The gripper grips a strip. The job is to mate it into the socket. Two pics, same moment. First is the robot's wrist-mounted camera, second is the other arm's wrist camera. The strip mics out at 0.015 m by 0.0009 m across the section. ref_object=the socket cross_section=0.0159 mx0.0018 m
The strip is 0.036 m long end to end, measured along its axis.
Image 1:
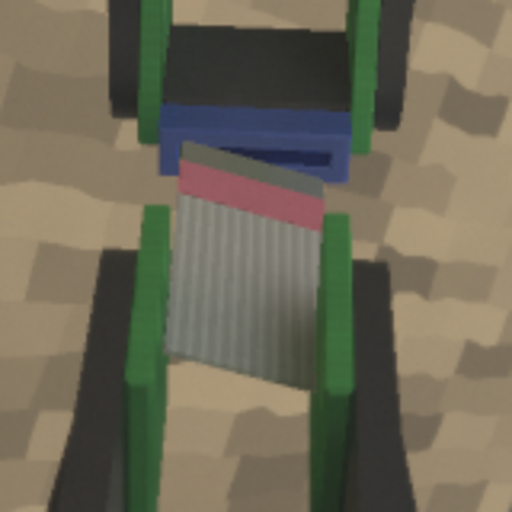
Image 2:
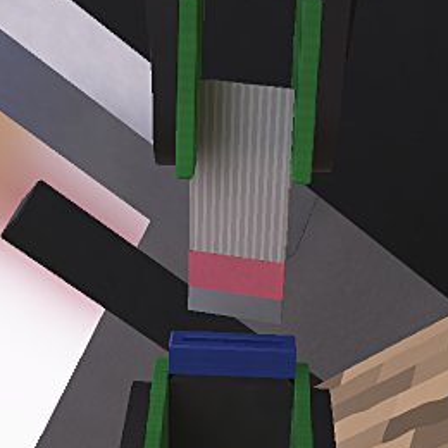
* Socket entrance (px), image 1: [253, 157]
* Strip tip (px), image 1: [252, 163]
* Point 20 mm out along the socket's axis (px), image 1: [249, 270]
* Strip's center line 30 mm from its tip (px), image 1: [247, 334]
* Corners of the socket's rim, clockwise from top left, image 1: [178, 147], [329, 154], [328, 168], [178, 161]
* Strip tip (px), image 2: [234, 315]
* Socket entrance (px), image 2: [232, 339]
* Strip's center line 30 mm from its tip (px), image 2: [241, 124]
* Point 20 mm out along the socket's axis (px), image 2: [237, 219]
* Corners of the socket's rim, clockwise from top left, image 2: [183, 335], [282, 339], [282, 344], [183, 340]
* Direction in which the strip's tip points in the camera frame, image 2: [-0.04, 0.87, 0.50]
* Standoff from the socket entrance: 5.4 mm
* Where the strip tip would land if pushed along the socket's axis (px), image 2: [233, 347]
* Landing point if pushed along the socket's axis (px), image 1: [253, 134]
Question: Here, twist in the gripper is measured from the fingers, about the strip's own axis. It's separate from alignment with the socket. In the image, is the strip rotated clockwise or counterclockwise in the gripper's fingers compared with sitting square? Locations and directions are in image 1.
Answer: clockwise
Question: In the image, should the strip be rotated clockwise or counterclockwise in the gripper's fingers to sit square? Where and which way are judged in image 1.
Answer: counterclockwise
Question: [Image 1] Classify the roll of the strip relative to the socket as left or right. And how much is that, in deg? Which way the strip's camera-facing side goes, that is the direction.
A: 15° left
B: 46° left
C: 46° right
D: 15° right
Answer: D
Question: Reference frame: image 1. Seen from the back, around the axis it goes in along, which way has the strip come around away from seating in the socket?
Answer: Clockwise
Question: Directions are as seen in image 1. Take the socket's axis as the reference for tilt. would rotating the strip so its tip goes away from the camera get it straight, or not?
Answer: no
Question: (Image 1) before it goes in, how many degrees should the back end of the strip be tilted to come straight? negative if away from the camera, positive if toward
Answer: -3°
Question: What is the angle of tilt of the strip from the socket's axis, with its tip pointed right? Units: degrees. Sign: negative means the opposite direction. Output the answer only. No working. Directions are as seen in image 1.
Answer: 0
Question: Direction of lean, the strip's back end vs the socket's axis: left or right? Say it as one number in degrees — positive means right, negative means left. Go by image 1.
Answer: 0
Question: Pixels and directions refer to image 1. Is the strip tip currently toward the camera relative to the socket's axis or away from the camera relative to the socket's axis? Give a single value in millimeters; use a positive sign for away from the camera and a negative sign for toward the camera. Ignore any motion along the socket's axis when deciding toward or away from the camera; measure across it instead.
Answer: -2.9
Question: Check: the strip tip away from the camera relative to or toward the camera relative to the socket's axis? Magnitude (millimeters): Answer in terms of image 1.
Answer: Toward, 2.9 mm
